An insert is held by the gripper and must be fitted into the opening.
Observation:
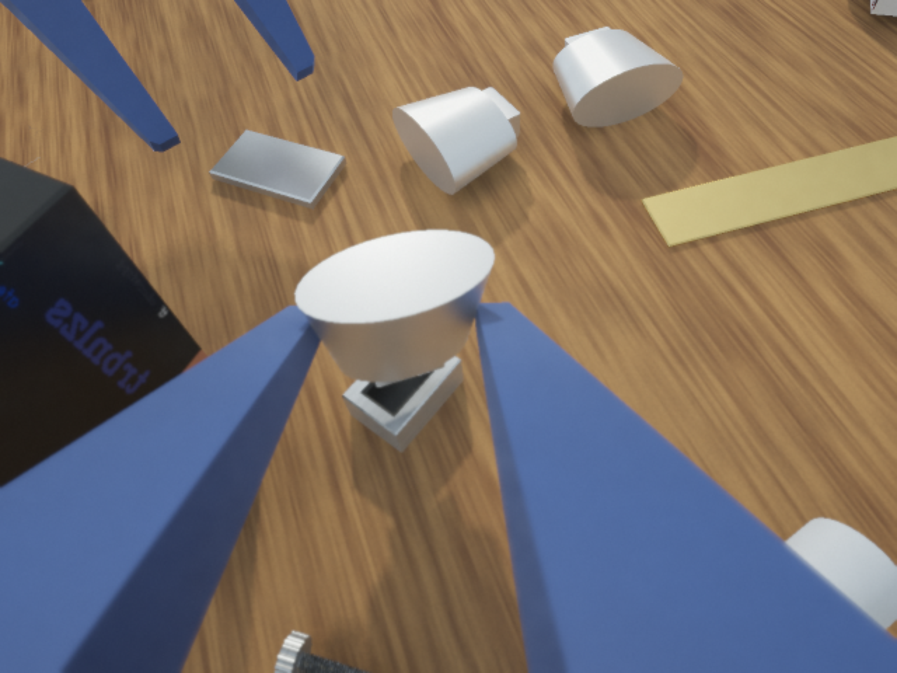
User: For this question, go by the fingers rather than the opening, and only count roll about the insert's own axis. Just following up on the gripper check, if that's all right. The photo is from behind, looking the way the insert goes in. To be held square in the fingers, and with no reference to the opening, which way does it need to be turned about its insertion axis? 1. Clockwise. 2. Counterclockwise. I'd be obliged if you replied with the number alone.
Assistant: 1
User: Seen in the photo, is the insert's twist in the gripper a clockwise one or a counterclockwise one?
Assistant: It's a counterclockwise twist.
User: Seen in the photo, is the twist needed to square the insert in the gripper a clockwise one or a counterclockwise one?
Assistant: It's a clockwise twist.
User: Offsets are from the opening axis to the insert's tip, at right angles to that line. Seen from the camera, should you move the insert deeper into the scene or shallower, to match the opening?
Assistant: Deeper
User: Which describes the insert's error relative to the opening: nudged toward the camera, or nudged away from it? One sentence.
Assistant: It's nudged toward the camera.
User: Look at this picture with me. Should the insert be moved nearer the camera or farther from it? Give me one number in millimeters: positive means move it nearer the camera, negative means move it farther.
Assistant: -0.9 mm
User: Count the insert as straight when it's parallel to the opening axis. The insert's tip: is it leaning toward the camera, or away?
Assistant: toward
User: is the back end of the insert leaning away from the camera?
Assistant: yes
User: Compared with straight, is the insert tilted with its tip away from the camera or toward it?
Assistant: It's tilted with its tip toward the camera.
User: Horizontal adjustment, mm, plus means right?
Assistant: -1.7 mm
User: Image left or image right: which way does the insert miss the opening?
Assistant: Image right
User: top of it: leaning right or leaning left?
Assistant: right
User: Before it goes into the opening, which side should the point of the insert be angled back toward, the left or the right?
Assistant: It should be angled back toward the right.
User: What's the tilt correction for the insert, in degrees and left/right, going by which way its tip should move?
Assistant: 5° right
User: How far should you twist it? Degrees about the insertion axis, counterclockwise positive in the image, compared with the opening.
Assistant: +32
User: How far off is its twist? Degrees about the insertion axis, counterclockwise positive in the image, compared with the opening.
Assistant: -32
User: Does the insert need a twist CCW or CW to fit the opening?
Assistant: It needs a 32° twist CCW.
